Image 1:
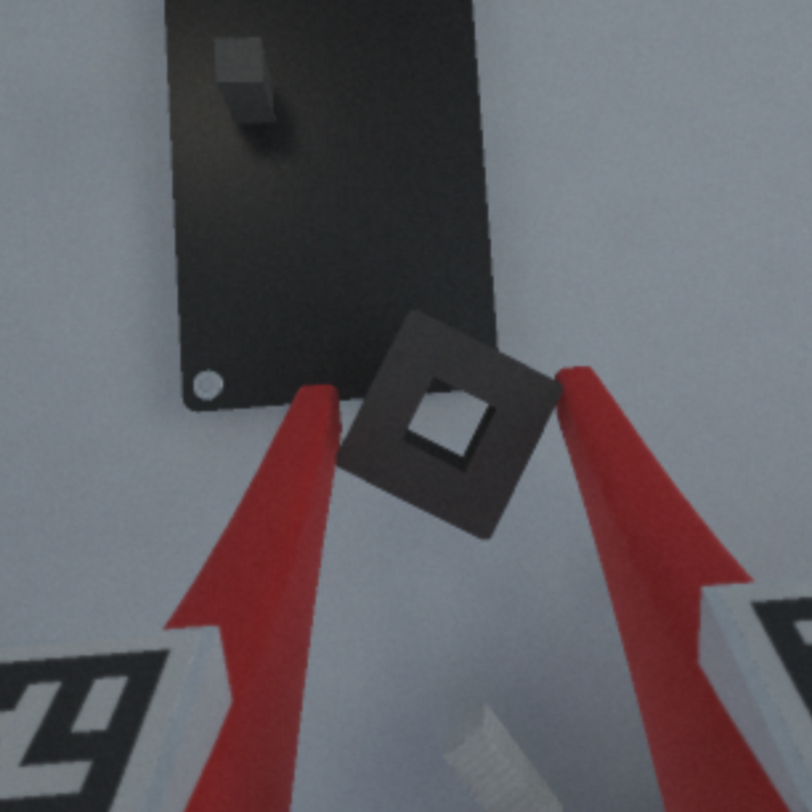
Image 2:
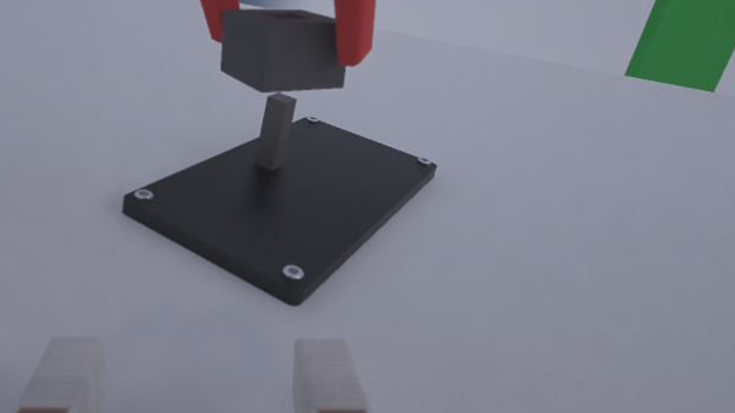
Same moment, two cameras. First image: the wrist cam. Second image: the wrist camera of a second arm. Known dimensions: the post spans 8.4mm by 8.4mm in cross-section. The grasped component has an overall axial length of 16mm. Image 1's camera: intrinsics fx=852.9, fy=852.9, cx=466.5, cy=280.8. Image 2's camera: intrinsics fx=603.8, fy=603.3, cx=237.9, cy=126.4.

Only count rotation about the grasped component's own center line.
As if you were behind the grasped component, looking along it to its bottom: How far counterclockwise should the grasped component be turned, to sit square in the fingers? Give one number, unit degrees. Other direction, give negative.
31
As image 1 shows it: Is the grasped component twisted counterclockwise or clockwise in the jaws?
Clockwise
